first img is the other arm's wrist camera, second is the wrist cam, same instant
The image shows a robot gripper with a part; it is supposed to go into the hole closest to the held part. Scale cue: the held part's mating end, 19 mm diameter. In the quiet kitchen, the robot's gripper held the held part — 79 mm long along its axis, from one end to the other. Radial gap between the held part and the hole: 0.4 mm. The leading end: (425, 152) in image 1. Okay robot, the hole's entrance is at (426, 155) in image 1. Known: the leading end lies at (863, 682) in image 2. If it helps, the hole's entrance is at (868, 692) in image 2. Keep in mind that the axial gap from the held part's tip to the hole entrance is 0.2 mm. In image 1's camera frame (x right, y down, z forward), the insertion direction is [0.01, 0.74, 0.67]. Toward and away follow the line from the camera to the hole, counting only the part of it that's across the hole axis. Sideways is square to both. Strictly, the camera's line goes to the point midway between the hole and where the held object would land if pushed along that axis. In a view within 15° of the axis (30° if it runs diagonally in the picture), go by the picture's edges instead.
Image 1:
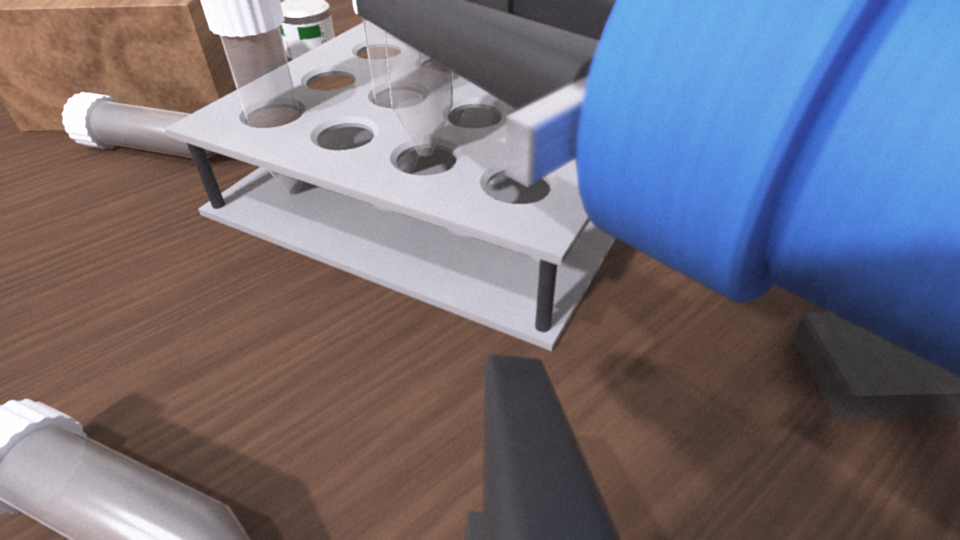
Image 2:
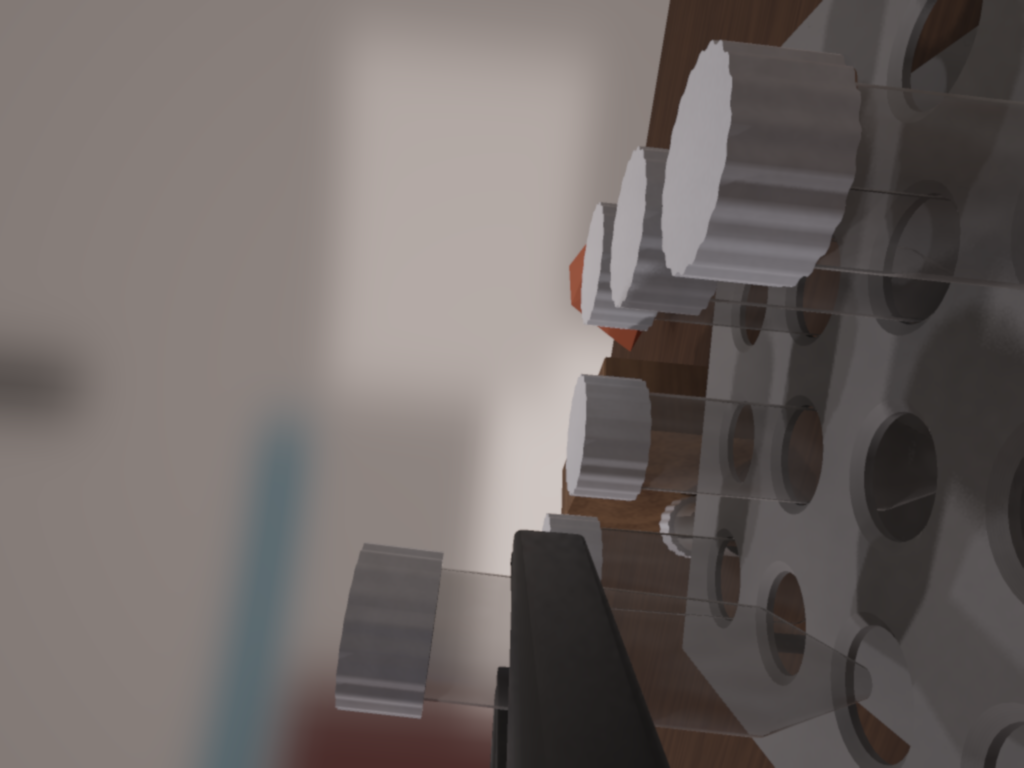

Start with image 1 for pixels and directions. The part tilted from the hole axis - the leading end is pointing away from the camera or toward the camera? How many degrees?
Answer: 2° toward

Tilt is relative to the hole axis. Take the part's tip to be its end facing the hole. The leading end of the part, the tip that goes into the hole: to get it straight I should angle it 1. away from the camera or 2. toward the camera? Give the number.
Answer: 1

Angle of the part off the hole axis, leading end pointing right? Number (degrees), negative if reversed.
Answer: -2

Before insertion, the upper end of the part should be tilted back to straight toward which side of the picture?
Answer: Left

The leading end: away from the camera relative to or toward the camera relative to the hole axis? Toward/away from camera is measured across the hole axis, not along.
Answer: Away
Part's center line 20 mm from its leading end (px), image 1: (421, 94)
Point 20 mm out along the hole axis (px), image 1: (421, 98)
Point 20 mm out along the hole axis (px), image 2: (740, 682)
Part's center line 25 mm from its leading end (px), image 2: (706, 664)
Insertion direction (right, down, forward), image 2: [0.99, 0.09, 0.05]
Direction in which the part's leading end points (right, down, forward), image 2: [0.99, 0.13, 0.05]
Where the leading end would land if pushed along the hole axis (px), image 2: (865, 682)
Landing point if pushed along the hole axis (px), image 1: (425, 153)
